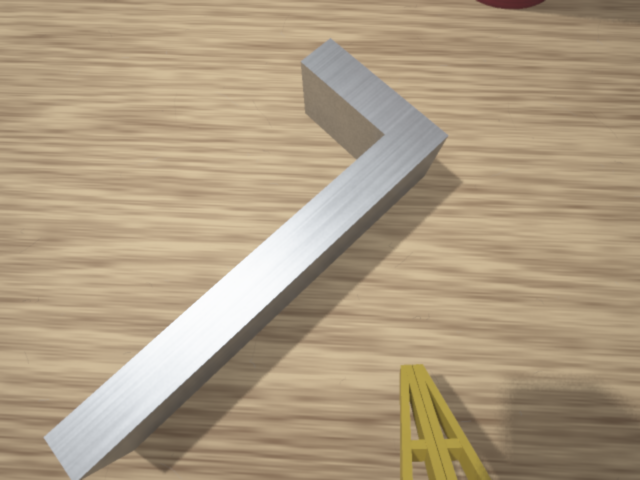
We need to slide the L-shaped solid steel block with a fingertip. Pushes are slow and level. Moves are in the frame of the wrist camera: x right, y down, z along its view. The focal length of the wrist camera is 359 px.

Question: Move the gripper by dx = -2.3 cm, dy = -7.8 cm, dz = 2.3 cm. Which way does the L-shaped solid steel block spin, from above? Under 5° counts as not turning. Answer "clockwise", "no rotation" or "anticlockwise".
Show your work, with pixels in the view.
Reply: The push goes from (411, 369) to (332, 135).
In the view, it goes mostly up.
The center of mass is at (294, 237). Projected to the push's height, it's at (291, 228).
The push's line passes right of the center of mass.
Pushing up, right of the center of mass, turns it counterclockwise.
Answer: anticlockwise

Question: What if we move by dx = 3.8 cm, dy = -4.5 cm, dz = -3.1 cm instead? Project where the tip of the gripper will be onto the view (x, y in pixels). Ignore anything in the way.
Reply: (618, 213)

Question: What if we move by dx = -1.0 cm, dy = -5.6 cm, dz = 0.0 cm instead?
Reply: (379, 186)
